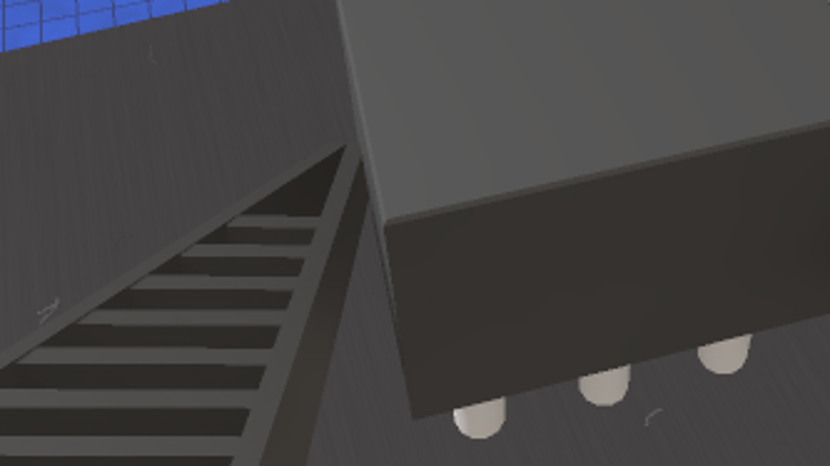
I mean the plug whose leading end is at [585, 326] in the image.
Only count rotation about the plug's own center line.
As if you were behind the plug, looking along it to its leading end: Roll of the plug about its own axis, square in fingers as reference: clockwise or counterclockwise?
Counterclockwise
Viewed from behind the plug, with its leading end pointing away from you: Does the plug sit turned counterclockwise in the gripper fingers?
Yes
